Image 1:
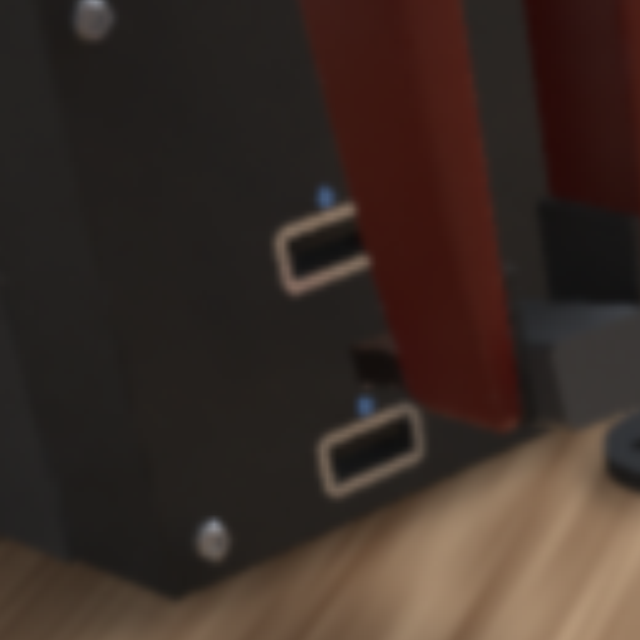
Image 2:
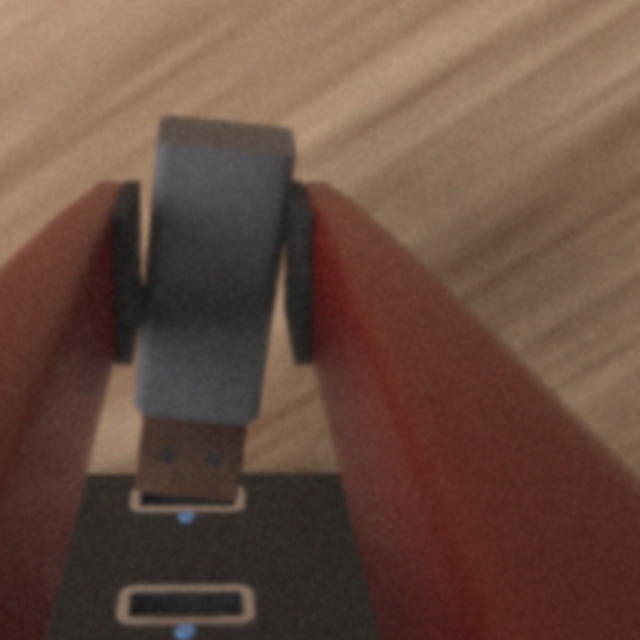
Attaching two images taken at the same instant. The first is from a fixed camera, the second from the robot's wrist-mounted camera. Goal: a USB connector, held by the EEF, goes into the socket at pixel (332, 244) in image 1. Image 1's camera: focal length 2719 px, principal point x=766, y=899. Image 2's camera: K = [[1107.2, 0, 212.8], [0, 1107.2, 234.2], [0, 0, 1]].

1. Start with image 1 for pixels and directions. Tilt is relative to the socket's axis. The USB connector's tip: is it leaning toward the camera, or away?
away
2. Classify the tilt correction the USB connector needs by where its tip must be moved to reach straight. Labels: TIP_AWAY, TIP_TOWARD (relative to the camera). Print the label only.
TIP_TOWARD
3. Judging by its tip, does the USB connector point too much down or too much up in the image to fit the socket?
down
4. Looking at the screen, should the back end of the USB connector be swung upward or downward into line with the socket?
downward
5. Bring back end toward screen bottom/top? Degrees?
Toward screen bottom, 6°
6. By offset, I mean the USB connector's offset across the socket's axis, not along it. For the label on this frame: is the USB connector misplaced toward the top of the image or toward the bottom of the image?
Bottom
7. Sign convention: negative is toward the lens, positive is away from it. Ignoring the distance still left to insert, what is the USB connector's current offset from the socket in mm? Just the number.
5.4
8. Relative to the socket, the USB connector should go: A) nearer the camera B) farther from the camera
A
